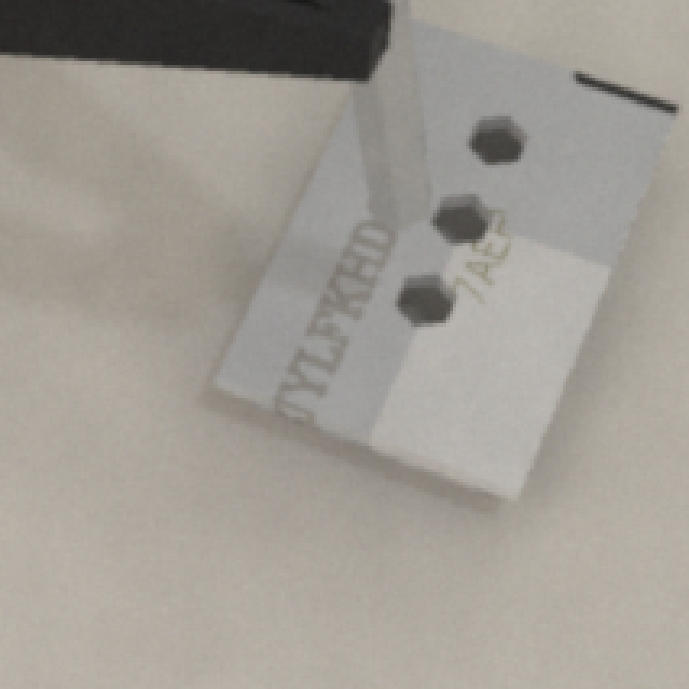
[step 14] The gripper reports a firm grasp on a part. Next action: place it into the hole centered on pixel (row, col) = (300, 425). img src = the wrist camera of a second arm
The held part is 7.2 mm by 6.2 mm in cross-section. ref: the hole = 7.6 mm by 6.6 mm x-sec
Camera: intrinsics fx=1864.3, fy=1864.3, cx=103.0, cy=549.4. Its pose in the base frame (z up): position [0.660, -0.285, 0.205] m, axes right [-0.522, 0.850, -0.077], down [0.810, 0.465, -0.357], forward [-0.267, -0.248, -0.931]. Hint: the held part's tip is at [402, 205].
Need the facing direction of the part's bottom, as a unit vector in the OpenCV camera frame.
[0.22, 0.43, 0.87]

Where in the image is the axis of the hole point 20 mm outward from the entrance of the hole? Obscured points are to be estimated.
[441, 210]

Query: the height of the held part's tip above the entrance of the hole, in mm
18 mm

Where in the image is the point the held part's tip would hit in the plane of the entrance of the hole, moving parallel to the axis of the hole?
[390, 288]

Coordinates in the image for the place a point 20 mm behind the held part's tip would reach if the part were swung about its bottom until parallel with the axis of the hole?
[416, 98]

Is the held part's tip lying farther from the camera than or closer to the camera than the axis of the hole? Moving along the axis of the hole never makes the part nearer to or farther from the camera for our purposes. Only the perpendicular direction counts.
farther

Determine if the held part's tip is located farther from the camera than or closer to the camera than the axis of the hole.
farther

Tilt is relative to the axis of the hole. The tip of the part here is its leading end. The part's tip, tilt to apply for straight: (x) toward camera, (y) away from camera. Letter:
y

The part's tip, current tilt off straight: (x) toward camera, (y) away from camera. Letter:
x

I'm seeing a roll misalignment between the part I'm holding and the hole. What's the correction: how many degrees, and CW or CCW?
19° CW

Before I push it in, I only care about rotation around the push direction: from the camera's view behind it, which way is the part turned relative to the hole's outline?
Counterclockwise

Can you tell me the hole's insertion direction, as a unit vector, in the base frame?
[0.00, 0.00, -1.00]

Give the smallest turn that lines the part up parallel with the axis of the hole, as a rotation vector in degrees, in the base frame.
[-10, 0, 0]

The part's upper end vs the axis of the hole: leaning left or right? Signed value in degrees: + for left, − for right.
+9
